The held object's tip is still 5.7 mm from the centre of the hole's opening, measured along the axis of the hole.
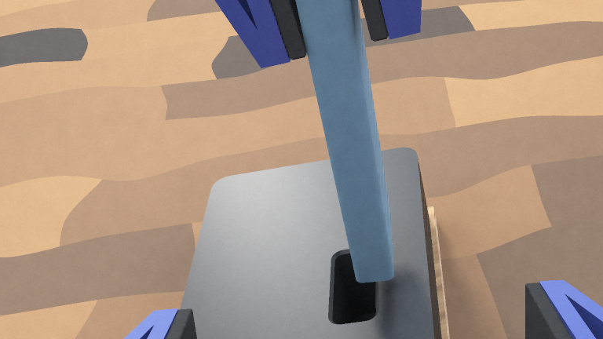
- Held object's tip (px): (373, 244)
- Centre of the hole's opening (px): (353, 283)
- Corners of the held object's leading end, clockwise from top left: (354, 213), (390, 209), (394, 279), (355, 283)
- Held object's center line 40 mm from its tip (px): (341, 68)
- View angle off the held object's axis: 43°
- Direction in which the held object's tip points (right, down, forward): [0.14, 0.69, 0.71]
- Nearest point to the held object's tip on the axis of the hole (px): (347, 261)
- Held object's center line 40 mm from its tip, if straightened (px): (326, 56)
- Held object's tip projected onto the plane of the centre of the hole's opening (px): (379, 266)
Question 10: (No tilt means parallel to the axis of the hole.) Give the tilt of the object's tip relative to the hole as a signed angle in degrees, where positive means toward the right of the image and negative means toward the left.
-2°
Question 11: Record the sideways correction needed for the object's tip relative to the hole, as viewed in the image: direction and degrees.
Right, 2°
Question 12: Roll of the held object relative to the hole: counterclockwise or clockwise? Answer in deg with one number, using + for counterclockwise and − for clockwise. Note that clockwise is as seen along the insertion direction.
0
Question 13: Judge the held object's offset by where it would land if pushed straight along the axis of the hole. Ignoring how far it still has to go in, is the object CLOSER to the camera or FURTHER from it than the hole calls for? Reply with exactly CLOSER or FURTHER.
FURTHER
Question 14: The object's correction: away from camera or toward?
Toward the camera.
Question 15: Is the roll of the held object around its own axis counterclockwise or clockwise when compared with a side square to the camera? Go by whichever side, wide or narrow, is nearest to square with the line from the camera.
Clockwise
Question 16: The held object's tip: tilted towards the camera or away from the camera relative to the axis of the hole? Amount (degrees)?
Away, 7°
